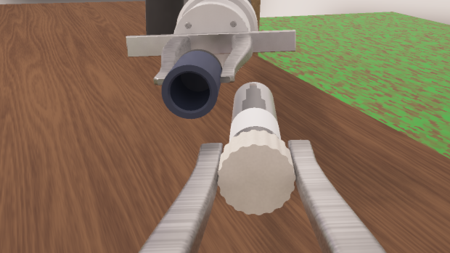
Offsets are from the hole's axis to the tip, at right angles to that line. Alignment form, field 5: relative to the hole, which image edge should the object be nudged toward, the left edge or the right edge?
Left edge

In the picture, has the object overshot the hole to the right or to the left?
It has overshot to the right.

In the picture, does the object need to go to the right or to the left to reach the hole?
It needs to go to the left.
